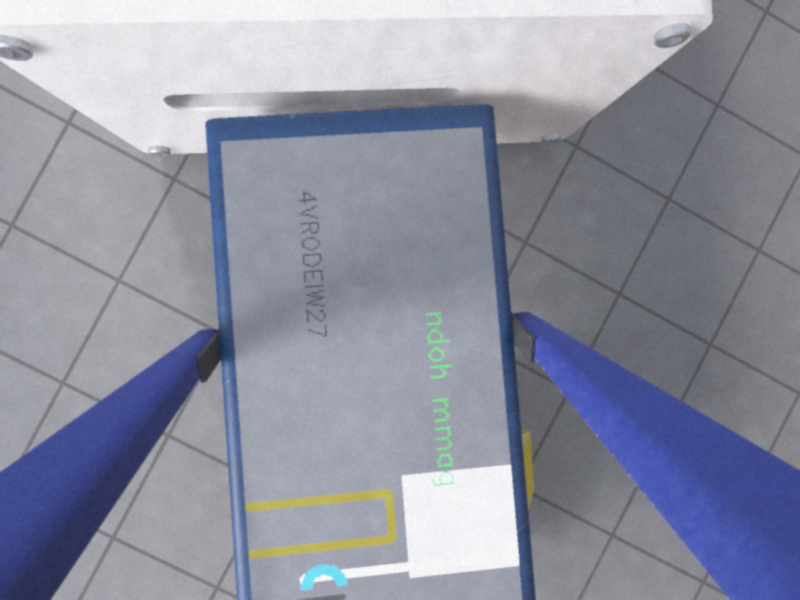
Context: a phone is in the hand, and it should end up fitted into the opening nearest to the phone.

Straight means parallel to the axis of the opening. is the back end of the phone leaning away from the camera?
no
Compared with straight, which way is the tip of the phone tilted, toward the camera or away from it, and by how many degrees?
Away from the camera, 2.7°
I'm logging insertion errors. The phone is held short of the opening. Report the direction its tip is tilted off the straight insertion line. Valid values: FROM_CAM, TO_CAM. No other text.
FROM_CAM
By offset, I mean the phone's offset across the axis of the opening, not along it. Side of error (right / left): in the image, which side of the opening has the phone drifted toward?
Right
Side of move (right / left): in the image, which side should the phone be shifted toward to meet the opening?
Left
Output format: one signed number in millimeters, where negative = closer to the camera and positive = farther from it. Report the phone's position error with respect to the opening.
-1.9
